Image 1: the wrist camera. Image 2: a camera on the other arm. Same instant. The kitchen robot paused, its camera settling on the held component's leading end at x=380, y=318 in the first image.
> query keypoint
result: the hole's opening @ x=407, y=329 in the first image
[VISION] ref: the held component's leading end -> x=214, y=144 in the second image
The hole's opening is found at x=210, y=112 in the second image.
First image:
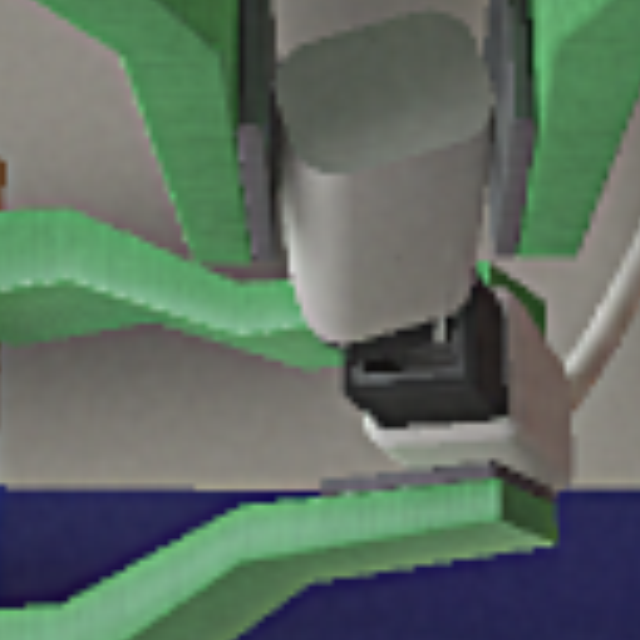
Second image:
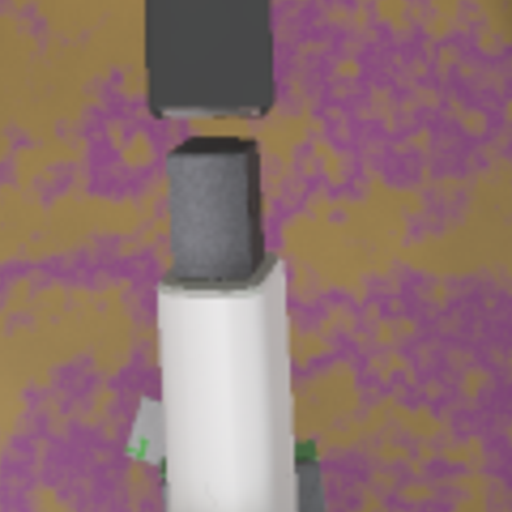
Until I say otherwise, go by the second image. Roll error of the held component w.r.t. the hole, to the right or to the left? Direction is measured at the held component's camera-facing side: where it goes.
left

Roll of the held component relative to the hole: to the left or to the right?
left

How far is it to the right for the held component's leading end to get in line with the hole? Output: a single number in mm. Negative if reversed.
-0.3

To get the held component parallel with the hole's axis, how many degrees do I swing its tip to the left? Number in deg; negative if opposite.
-1

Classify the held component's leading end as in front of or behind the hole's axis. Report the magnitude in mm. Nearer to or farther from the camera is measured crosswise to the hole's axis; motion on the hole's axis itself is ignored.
1.7 mm in front

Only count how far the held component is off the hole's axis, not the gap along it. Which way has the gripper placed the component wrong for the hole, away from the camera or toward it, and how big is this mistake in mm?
Toward the camera, 1.7 mm.

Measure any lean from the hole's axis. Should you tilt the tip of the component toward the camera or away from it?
away

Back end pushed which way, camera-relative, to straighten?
Toward the camera.
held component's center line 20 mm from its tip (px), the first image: x=381, y=242
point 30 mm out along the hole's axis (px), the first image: x=313, y=227
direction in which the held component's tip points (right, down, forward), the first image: [0.08, 0.33, 0.94]
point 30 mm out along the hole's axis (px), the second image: x=221, y=439
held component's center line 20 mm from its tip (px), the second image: x=225, y=350
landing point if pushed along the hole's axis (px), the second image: x=213, y=111
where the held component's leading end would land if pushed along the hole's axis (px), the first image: x=388, y=327

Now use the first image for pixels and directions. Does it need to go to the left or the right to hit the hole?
right

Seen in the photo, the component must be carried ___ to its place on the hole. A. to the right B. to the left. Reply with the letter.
A
